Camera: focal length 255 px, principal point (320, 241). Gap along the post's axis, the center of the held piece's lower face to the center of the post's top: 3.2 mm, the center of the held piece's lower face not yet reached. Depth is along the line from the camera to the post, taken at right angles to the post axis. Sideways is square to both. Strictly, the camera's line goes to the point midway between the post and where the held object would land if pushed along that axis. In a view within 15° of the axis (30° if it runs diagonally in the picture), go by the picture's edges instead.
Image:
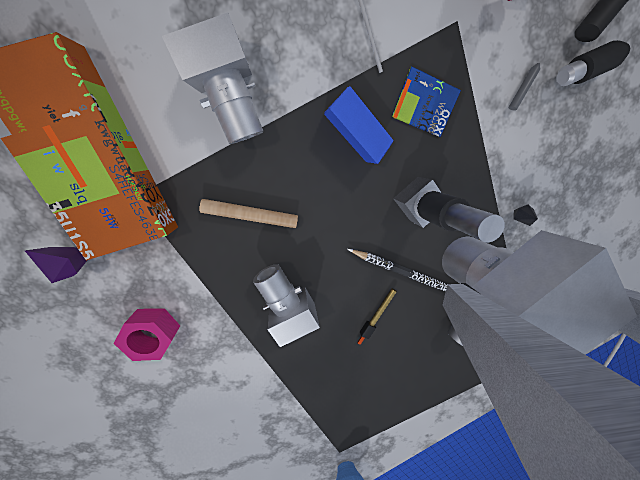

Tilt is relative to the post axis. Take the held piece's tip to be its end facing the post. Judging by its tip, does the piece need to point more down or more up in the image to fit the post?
up

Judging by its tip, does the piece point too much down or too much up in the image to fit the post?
down

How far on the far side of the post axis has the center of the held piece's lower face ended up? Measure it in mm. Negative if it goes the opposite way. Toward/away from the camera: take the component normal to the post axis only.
-9

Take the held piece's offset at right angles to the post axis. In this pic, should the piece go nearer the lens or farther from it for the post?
Farther

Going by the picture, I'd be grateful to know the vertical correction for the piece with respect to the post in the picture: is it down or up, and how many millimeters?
Up, 21 mm

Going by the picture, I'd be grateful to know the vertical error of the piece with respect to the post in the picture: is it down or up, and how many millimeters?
Down, 21 mm
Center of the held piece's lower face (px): (462, 257)
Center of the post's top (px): (491, 228)
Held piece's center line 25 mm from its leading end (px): (498, 277)
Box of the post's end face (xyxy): [477, 215, 504, 242]
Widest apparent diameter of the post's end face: 31 px
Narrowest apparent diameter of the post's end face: 23 px
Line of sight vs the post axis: 45°
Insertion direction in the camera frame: [-0.14, -0.34, 0.93]
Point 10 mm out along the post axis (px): (505, 234)
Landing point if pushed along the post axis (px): (458, 255)
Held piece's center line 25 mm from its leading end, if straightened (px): (497, 279)
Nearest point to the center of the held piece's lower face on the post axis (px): (495, 230)
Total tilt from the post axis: 2°
